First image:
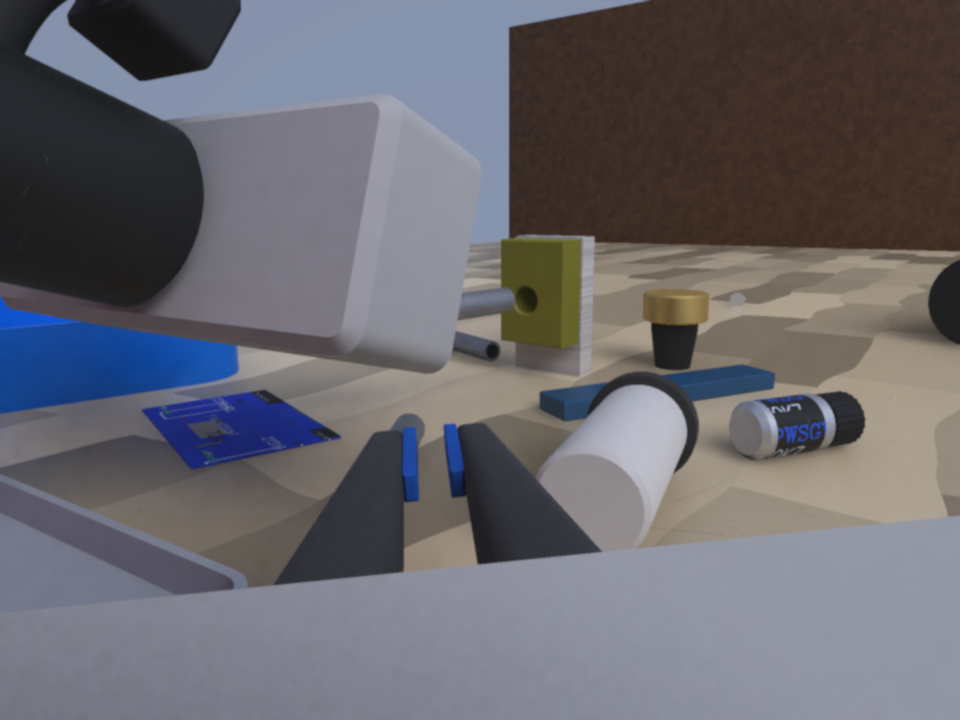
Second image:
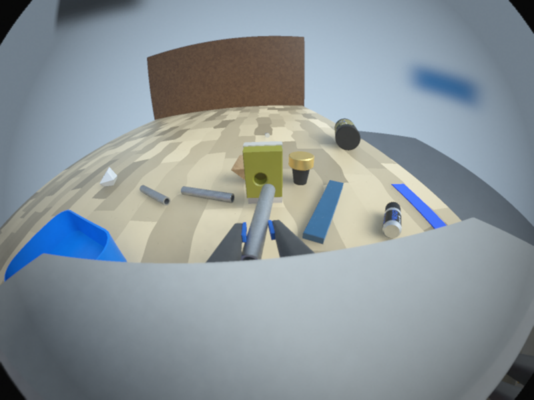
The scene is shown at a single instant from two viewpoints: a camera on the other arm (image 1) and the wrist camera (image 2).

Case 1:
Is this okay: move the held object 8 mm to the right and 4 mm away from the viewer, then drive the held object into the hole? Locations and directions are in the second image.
No. That move goes the wrong way. Tilt the held object's tail end 8° to the right, pivoting on its leading end. Move the held object 8 mm to the left and 4 mm away from the viewer. Then slide it straight in.
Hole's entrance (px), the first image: (524, 300)
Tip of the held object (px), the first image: (505, 299)
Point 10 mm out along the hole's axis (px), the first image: (513, 302)
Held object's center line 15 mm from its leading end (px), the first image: (482, 303)
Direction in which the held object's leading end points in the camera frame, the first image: [0.72, -0.16, 0.68]
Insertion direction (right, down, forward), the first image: [0.61, -0.18, 0.77]
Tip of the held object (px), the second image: (268, 189)
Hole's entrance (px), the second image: (260, 179)
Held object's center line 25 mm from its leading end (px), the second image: (264, 206)
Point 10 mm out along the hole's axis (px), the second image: (260, 184)
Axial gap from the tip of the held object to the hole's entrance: 28 mm
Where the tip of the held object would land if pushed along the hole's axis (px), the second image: (268, 175)
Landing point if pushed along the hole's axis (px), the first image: (538, 293)
